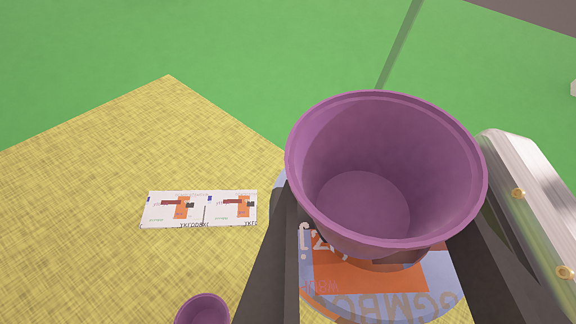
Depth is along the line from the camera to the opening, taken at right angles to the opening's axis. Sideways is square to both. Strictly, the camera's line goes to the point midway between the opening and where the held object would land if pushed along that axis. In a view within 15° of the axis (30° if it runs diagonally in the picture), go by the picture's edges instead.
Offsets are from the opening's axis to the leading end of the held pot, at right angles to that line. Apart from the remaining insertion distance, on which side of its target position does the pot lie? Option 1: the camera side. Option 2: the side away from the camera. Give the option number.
1
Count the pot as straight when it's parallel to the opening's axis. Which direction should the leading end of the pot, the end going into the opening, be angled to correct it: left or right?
left
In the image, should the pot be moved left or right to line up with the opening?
Right
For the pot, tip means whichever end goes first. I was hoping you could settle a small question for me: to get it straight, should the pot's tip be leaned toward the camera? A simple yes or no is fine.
Yes
